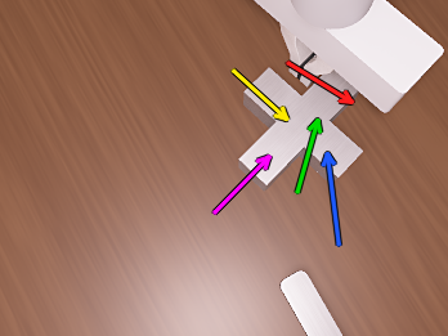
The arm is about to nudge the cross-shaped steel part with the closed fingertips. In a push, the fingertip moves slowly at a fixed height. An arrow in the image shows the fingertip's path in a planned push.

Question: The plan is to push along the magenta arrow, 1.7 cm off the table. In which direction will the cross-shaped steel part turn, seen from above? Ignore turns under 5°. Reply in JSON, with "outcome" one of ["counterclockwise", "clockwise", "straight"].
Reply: {"outcome": "straight"}
